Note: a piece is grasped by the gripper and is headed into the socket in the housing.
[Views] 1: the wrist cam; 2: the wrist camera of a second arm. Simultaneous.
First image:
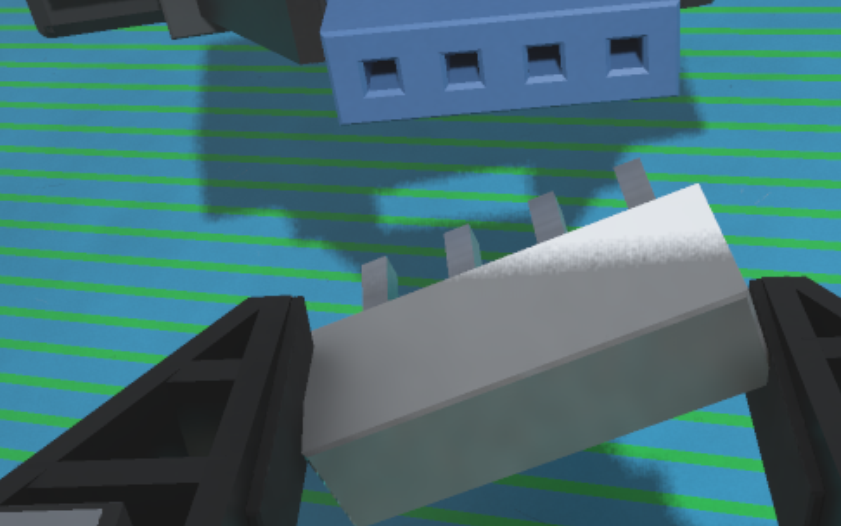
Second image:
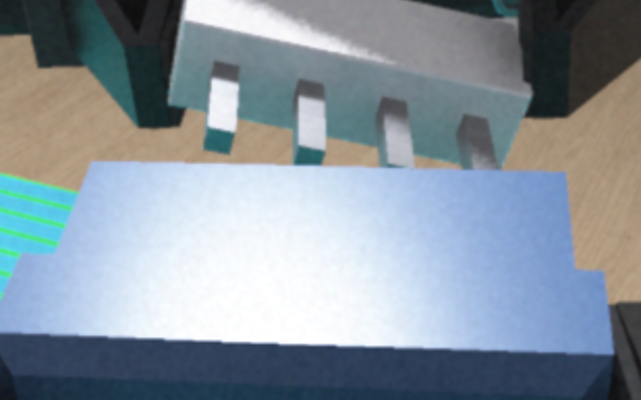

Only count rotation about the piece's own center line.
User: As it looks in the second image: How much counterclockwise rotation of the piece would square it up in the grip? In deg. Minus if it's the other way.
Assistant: 19
